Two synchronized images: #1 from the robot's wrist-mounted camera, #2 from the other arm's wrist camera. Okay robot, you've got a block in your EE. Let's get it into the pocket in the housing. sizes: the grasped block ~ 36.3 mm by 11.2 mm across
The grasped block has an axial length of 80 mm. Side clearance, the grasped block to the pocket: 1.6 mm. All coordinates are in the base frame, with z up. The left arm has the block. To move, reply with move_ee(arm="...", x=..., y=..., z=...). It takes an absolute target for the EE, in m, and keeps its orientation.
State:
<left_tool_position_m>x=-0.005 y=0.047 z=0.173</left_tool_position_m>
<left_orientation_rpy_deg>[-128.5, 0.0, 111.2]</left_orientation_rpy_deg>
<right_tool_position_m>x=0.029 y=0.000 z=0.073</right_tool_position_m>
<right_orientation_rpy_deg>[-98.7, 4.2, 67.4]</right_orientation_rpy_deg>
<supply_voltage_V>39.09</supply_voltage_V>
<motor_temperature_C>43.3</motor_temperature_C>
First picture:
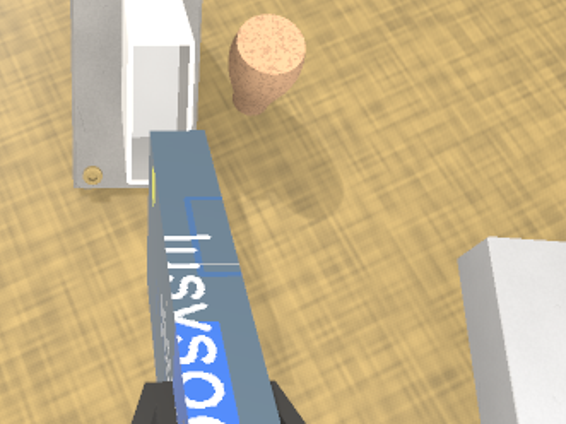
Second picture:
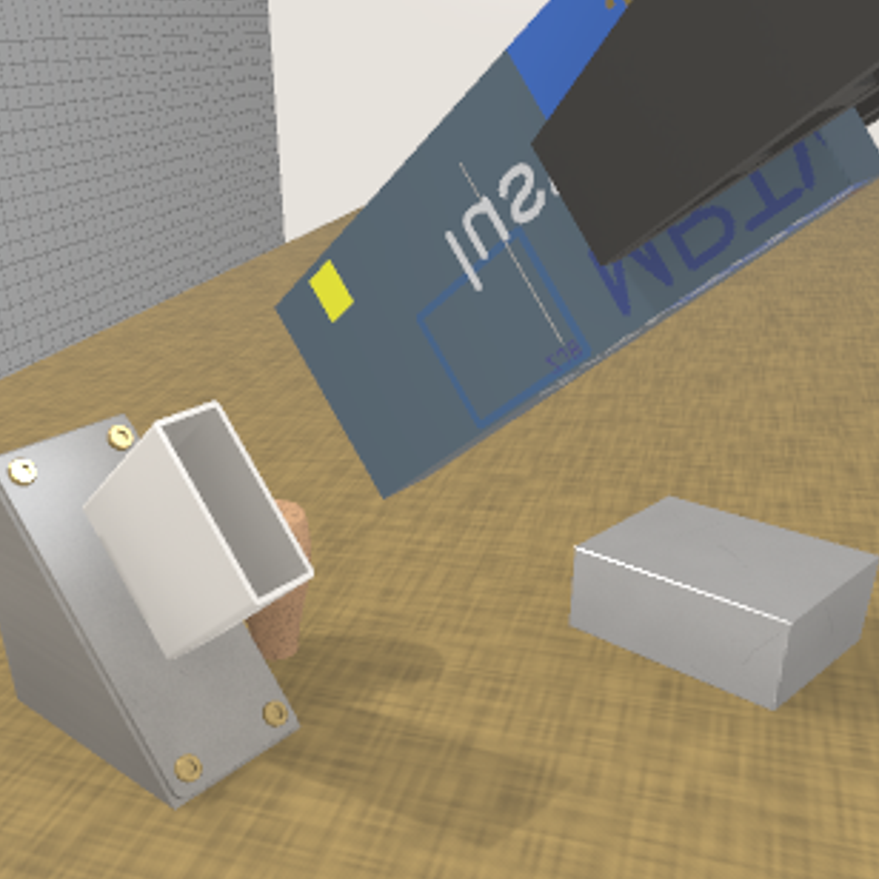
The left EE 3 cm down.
move_ee(arm="left", x=-0.005, y=0.047, z=0.143)
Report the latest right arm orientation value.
[-98.7, 4.2, 67.4]
